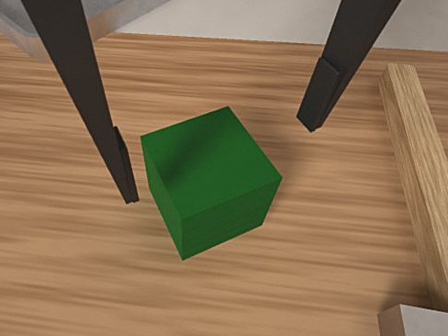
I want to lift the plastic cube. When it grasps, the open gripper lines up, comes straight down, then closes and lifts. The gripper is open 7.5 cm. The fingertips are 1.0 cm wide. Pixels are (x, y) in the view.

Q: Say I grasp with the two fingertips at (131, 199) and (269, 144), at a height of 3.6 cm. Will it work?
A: Yes.
